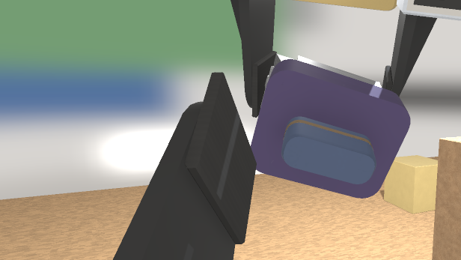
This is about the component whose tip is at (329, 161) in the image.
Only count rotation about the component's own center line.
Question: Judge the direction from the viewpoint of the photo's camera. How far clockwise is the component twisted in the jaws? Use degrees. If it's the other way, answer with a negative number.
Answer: 13.4
